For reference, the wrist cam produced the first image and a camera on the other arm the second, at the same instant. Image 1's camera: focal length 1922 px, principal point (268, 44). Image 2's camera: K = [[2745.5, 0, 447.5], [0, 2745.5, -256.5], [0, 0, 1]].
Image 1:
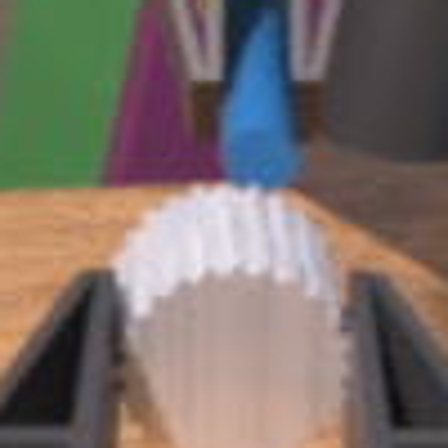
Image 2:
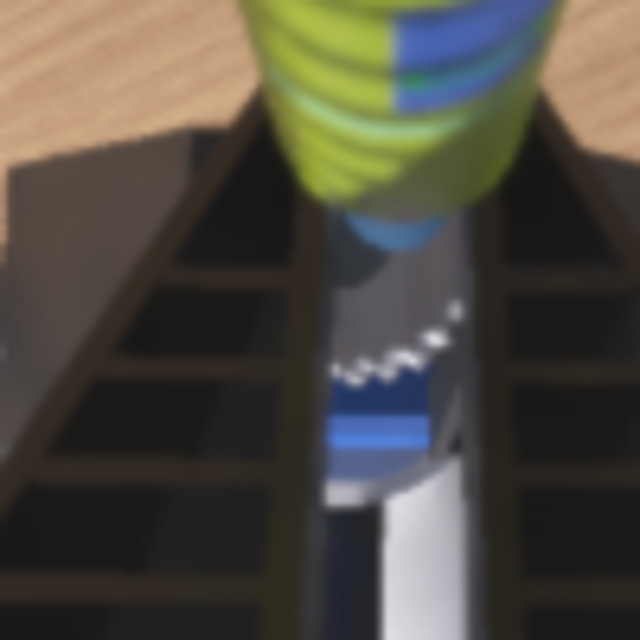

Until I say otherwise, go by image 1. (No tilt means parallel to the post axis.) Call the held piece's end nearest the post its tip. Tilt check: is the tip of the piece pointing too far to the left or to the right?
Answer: left
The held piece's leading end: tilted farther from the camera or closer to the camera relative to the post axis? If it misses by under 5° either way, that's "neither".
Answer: neither
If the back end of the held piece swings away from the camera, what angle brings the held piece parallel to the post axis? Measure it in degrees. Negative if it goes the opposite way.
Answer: 0
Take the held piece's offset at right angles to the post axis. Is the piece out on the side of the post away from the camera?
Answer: No
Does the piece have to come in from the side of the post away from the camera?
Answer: No
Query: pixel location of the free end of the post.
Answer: (259, 161)
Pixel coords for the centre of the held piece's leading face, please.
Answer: (222, 282)
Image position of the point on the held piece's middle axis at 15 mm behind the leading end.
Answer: (234, 367)
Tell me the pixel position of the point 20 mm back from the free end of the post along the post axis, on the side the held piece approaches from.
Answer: (265, 253)
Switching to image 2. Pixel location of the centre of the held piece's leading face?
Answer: (343, 235)
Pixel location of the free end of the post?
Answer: (398, 191)
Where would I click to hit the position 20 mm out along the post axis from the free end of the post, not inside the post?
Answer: (398, 220)
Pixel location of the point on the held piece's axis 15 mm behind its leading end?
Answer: (356, 254)
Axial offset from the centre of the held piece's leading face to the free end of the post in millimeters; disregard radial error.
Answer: 26.5 mm
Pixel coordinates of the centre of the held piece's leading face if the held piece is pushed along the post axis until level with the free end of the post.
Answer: (335, 199)
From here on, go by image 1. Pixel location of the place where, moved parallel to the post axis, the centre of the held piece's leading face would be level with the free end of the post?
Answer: (219, 156)
